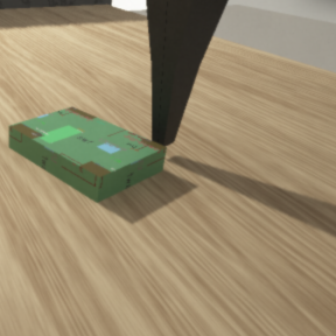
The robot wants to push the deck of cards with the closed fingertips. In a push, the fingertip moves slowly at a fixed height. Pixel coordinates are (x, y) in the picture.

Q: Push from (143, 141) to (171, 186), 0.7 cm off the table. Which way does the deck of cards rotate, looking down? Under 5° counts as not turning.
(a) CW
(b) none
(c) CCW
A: a
